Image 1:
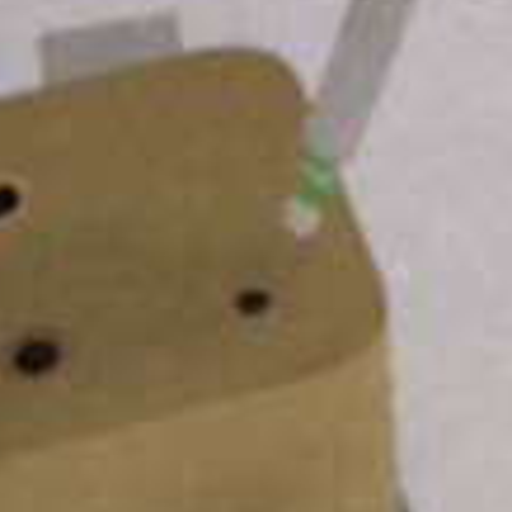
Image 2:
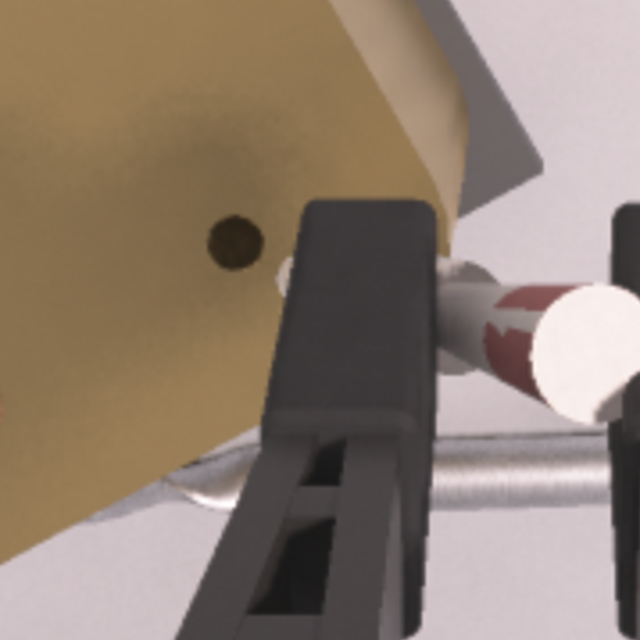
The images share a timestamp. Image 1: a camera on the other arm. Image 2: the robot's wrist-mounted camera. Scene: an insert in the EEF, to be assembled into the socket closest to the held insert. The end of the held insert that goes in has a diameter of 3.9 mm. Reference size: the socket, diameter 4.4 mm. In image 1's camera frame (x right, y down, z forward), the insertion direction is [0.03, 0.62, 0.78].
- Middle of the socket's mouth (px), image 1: (253, 300)
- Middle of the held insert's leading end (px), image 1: (298, 223)
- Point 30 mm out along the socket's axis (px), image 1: (228, 127)
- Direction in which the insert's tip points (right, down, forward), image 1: [-0.31, 0.66, 0.68]
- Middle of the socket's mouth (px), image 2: (235, 243)
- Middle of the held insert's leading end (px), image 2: (303, 279)
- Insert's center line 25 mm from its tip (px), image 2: (391, 301)
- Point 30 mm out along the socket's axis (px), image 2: (179, 341)
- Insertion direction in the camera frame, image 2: [-0.03, -0.25, 0.97]
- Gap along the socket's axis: 15 mm
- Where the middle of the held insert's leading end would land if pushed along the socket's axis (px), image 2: (321, 235)
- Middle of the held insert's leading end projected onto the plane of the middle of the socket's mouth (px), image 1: (307, 304)

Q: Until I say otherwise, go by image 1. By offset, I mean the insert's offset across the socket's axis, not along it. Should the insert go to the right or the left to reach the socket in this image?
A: The left

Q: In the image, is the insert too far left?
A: No

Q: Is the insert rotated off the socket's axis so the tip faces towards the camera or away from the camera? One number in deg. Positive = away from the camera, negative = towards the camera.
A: -3

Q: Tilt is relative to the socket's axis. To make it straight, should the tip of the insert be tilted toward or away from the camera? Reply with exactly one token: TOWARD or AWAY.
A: AWAY

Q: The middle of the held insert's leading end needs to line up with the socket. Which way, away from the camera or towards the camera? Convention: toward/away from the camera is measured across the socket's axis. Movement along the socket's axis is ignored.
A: Away

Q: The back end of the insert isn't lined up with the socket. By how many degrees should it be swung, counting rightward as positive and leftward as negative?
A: -21°

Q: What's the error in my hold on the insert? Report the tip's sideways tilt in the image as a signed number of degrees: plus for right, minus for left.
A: -21°

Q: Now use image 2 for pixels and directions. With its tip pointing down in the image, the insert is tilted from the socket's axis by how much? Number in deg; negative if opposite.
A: 9

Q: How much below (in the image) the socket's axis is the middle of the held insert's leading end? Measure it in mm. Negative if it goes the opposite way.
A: -1
